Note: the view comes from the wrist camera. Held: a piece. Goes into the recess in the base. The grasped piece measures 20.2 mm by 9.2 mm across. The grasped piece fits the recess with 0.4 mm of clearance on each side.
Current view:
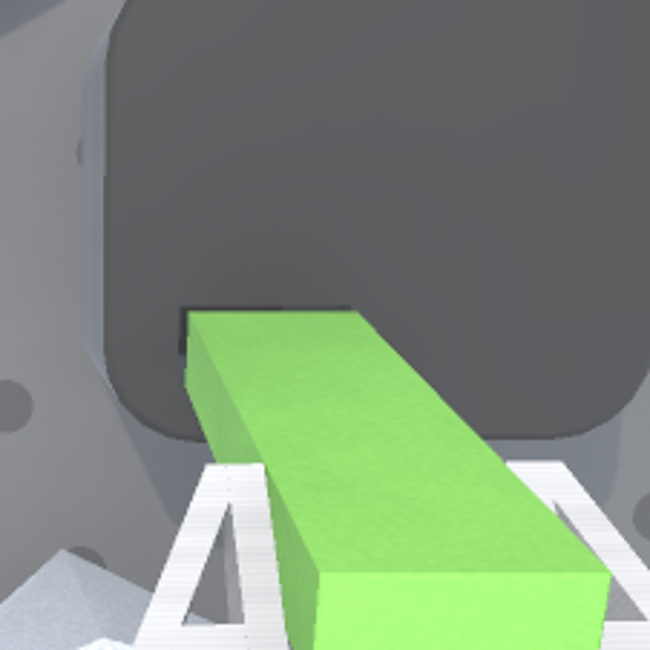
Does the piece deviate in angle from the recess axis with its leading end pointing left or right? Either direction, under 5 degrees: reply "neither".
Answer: neither
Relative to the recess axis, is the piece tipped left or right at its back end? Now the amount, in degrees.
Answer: Left, 1 degree
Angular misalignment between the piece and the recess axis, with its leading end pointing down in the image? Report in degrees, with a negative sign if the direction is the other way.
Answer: -9
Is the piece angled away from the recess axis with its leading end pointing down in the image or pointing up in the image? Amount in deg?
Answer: Up, 9 degrees
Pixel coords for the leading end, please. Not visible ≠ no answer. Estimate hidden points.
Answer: (270,349)
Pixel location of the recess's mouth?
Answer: (264,347)
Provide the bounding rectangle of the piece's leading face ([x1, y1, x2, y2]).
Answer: [185, 311, 356, 386]
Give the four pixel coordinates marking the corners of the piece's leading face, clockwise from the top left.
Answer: (188,312), (356,311), (350,386), (185,386)
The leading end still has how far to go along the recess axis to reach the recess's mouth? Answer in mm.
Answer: Can't tell exactly from nearly end-on: probably 0 to 18 mm. A side view would settle it.
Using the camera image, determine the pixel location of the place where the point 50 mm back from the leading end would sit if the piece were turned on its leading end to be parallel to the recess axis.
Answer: (380,403)
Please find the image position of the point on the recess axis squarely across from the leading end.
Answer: (267,348)
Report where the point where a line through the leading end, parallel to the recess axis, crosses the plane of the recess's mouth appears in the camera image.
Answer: (266,347)
